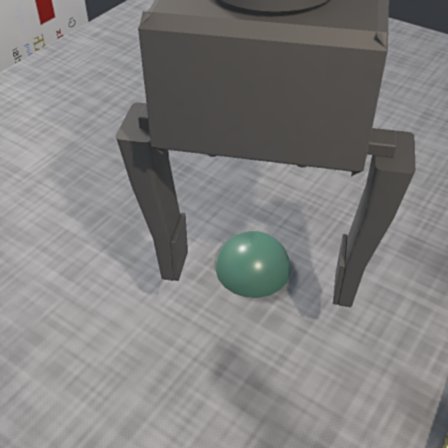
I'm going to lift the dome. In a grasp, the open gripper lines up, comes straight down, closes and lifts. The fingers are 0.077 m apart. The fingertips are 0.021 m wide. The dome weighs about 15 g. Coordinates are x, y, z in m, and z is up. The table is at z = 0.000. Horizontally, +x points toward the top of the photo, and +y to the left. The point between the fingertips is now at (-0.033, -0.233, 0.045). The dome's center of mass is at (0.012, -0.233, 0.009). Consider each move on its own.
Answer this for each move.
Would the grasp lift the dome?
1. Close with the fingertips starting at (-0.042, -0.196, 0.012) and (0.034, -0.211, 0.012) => No
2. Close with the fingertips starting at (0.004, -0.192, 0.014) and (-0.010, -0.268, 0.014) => No
